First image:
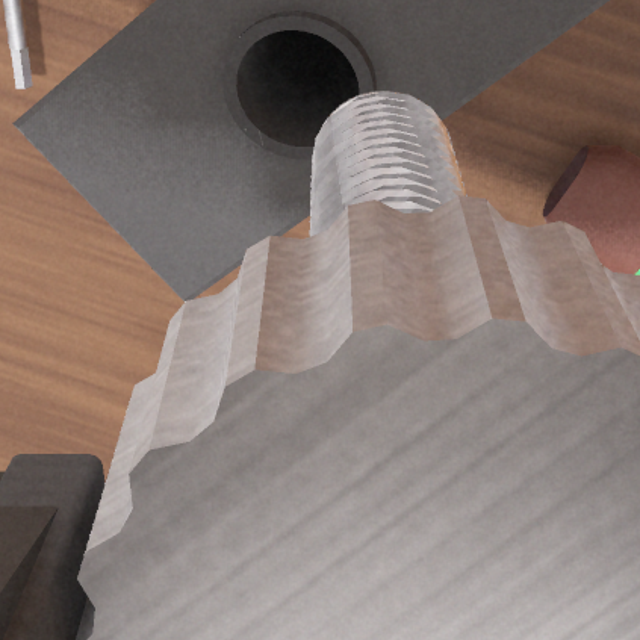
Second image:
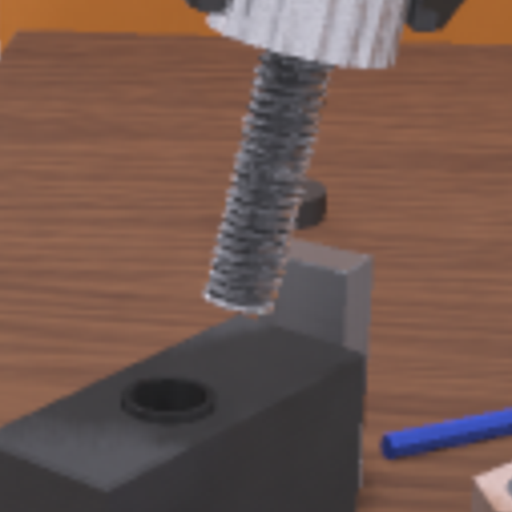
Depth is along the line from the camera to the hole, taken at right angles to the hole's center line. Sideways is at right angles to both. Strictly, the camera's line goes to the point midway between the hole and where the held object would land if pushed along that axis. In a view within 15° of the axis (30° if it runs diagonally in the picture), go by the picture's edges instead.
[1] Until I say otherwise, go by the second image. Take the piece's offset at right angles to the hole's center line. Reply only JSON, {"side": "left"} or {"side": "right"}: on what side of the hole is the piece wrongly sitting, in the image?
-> {"side": "right"}
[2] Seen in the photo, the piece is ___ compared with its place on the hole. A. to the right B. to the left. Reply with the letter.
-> A
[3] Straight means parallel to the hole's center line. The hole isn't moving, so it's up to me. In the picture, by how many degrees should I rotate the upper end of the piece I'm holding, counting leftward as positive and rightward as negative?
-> 12°
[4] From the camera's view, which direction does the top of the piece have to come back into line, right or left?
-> Left
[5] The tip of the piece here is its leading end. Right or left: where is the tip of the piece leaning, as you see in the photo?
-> left
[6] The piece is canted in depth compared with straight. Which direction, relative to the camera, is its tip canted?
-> Toward the camera
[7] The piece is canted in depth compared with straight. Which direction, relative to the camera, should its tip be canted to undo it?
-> Away from the camera
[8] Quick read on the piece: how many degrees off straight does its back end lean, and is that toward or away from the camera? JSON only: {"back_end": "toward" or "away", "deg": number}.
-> {"back_end": "away", "deg": 6}
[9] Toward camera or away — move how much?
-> 5 mm toward the camera.
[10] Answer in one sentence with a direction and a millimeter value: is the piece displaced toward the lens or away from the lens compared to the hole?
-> It is displaced 5 mm away from the lens.
